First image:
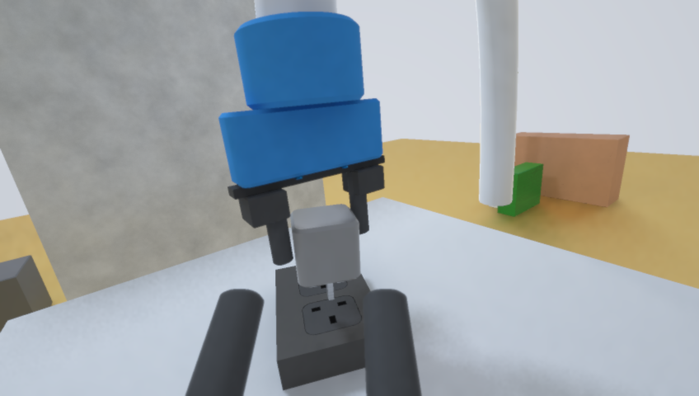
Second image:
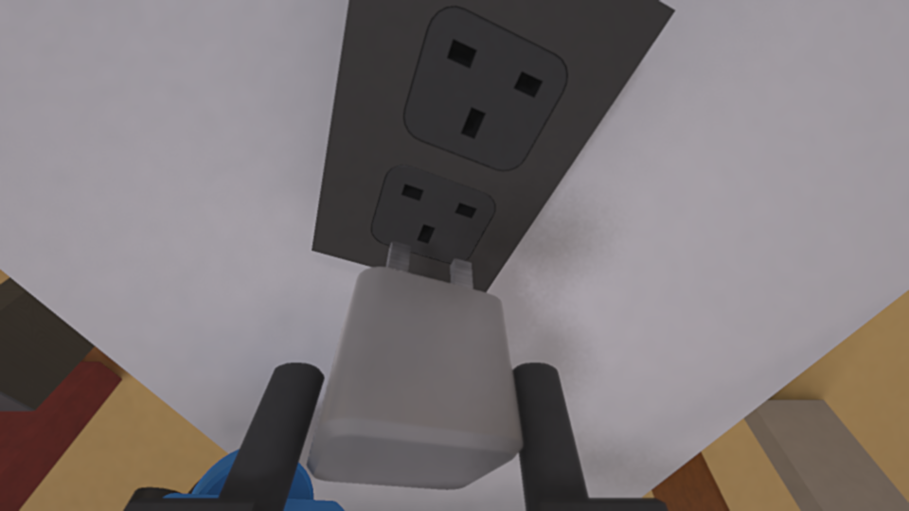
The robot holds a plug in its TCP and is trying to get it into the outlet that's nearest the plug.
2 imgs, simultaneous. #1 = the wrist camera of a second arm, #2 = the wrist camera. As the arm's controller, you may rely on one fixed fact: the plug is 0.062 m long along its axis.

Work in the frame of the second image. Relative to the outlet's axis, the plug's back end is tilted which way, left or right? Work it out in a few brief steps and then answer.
Tip at [422, 272]
50 mm back along its center line: [412, 413]
If it were straight, that would be at [407, 409]
The difference has a component of 5.4 px right
At about 3.93 px/mm, that's 5.4 / 3.93 = 1.4 mm
Its back end leans asin(1.4 / 50) = 2° that way, so its tip points left
=> right
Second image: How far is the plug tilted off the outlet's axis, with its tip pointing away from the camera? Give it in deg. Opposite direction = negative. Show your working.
Tip at [422, 272]
50 mm back along its center line: [412, 413]
If it were straight, that would be at [407, 409]
The difference has a component of 4.4 px away from the camera
At about 1.74 px/mm, that's 4.4 / 1.74 = 2.5 mm
Its back end leans asin(2.5 / 50) = 3° that way, so its tip points towards the camera
=> -3
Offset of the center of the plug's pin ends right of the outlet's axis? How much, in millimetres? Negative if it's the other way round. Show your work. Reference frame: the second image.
Tip at [422, 272], outlet at [431, 220]
Gap along the axis ≈ 24.9 mm
Pushed straight in, it lands at [427, 231]
Its miss has a component of 3.4 px left
Scale that way ≈ 2.44 px/mm
Offset = 3.4 / 2.44 = 1.4 mm
=> -1.4
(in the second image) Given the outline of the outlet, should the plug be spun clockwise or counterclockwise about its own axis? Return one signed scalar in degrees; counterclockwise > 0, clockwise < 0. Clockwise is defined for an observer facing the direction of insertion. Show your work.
Across its tip, its midline runs from [384, 262] to [458, 282]
Matched to the outlet, that would run from [384, 262] to [458, 281]
So it's rolled about 0°
=> 0
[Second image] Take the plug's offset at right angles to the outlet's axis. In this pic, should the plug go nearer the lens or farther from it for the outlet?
Nearer
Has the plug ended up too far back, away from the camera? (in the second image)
Yes
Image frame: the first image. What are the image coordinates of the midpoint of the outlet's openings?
[331, 313]
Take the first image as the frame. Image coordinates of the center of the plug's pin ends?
[328, 290]
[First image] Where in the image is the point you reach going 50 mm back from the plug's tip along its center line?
[324, 231]
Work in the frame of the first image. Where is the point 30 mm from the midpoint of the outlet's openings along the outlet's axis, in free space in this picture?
[326, 281]
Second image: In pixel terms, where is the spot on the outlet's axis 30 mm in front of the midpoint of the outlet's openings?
[426, 271]
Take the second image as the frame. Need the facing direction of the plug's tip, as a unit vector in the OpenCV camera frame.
[-0.02, -0.71, 0.71]
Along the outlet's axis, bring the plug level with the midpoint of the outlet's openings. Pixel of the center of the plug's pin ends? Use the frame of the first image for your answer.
[332, 318]
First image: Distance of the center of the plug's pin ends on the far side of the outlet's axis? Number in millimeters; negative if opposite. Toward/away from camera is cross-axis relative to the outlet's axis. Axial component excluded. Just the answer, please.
-5.9
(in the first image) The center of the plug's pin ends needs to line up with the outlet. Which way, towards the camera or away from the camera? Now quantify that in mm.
away, 5.9 mm
